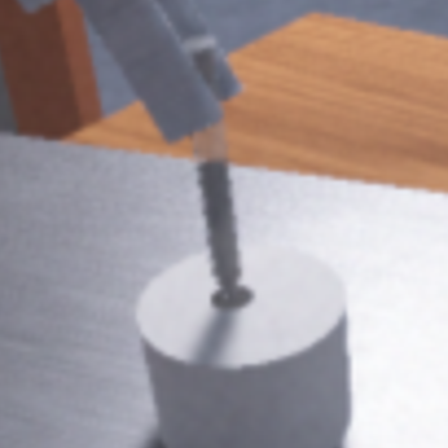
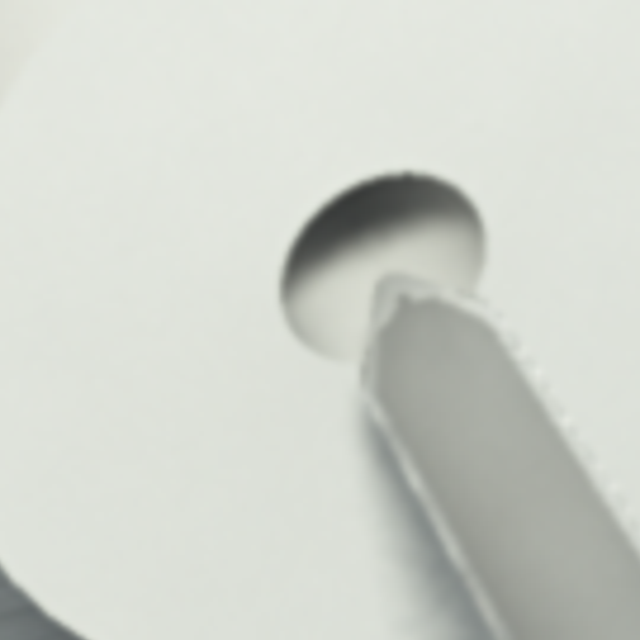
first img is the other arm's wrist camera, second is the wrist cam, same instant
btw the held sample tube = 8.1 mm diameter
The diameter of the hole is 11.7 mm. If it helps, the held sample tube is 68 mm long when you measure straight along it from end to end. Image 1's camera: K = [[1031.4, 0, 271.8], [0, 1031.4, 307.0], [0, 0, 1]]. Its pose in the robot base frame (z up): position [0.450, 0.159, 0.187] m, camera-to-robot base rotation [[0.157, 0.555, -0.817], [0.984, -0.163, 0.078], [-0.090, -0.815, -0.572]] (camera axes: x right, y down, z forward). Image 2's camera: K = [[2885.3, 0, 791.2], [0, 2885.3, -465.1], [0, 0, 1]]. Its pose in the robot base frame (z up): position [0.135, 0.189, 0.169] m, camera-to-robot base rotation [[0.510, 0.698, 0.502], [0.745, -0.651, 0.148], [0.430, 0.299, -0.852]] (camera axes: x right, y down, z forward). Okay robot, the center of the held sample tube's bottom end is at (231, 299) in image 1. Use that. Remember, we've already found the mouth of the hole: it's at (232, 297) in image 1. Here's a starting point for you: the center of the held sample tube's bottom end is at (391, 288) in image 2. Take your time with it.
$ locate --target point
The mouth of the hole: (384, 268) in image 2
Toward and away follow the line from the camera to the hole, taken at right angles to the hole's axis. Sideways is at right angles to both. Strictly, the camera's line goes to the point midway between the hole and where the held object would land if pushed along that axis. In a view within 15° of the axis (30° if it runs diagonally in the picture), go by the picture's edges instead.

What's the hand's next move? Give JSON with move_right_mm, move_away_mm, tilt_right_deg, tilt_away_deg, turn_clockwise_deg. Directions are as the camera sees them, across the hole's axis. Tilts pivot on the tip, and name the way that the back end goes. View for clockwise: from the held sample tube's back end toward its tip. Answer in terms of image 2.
{"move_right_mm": 0.2, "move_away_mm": -1.2, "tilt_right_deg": 0, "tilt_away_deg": 0, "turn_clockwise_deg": 0}
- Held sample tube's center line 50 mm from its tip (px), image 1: (206, 120)
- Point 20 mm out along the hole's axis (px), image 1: (223, 230)
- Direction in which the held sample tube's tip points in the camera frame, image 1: [0.09, 0.82, 0.57]
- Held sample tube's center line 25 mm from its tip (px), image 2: (558, 565)
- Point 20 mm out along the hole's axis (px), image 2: (513, 482)
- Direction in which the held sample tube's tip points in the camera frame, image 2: [-0.43, -0.30, 0.85]
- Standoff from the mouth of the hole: 0 mm
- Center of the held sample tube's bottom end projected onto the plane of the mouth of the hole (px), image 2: (390, 286)
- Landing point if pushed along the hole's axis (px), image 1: (231, 300)
